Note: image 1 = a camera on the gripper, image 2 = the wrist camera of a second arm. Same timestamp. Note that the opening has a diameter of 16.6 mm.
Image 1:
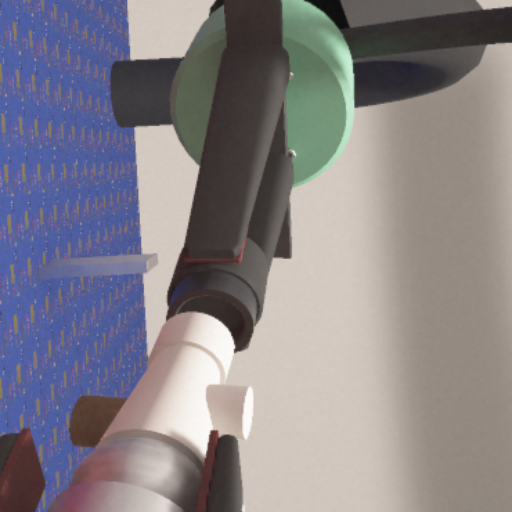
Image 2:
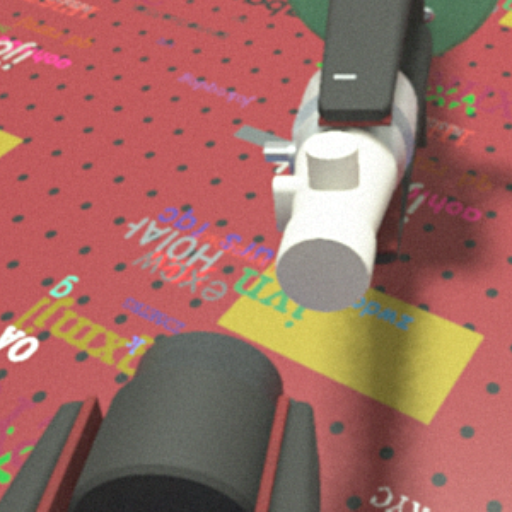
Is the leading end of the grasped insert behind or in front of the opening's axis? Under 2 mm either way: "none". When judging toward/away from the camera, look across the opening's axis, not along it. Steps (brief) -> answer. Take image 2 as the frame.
Image 2: leading end at (322, 275), opening at (209, 385)
Image 1: leading end at (197, 340), opening at (209, 324)
Let g be the gap along the axis, d the offset away from image 2's camera, and s the offset to the right in image 2
s ≈ 13.0 mm
In image 2 it looks 20.7 mm out along the axis: 0.76 g - 0.65 d + 0.04 s = 20.7
In image 1 it looks 3.8 mm out along the axis: 0.67 g + 0.38 d - 0.64 s = 3.8
Solving: g = 21.5 mm, d = -5.9 mm
So: in front
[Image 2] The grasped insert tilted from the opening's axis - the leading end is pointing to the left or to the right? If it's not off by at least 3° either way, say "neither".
neither
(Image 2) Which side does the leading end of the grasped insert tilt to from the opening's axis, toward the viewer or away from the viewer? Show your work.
Leading end at (322, 275)
50 mm back along its center line: (354, 132)
If it were straight, that would be at (351, 117)
The difference has a component of 13.5 px away from the viewer
At about 3.95 px/mm, that's 13.5 / 3.95 = 3.4 mm
Its tail end leans asin(3.4 / 50) = 4° that way, so its leading end points toward the viewer
So: toward
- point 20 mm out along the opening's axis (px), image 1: (195, 383)
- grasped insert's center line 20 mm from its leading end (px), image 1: (171, 412)
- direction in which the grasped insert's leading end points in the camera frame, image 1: [0.13, -0.48, 0.87]
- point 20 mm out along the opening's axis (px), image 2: (237, 291)
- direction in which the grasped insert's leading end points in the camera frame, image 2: [-0.03, 0.44, -0.90]
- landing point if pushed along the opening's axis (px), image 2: (304, 375)
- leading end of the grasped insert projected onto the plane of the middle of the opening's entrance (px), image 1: (213, 278)
